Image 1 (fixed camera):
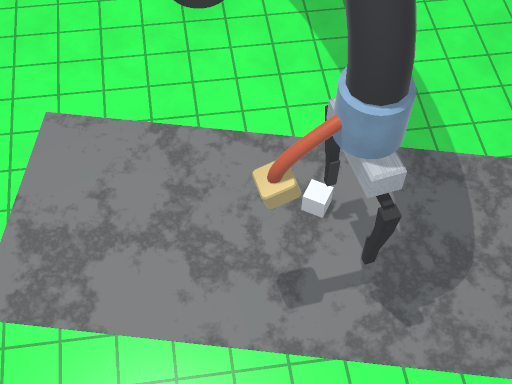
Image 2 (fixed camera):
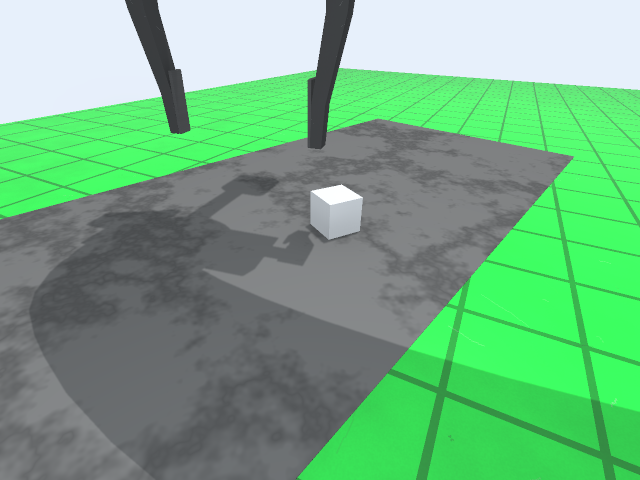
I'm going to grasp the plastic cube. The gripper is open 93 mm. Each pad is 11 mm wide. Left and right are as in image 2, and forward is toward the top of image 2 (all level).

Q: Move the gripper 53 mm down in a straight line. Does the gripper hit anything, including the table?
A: Yes.
